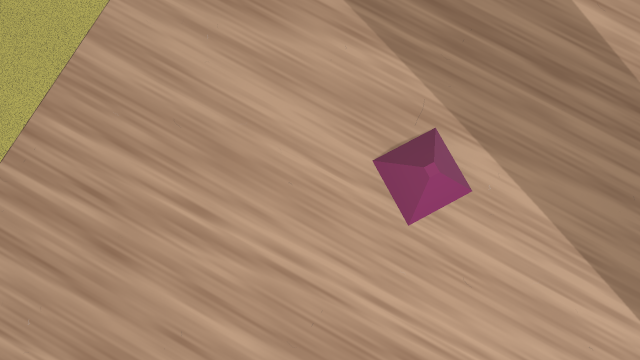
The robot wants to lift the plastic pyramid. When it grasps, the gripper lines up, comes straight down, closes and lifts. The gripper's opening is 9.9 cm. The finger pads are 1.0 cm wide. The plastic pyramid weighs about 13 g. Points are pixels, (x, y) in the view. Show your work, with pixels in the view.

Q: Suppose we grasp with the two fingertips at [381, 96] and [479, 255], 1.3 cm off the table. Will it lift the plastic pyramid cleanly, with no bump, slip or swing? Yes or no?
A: Way in: clear.
The fingers overlap it by 0.8 cm from their tips.
They meet a corner or a slope.
That's too steep for friction to hold.
Answer: No
